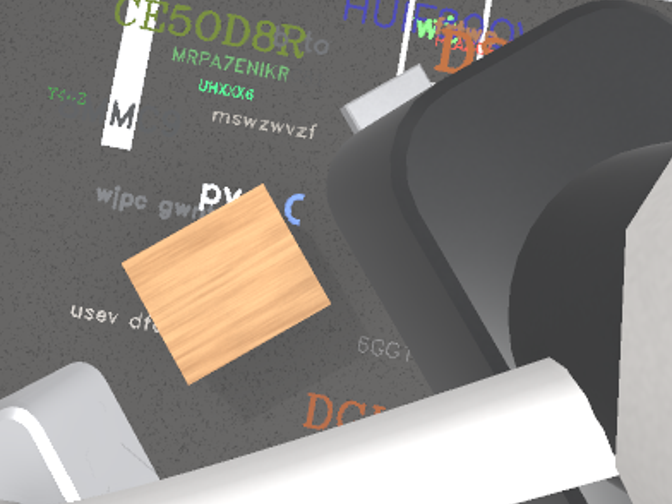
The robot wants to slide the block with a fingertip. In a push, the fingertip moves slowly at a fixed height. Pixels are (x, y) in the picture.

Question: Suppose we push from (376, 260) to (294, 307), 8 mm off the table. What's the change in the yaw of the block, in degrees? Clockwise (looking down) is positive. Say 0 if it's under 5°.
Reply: 10
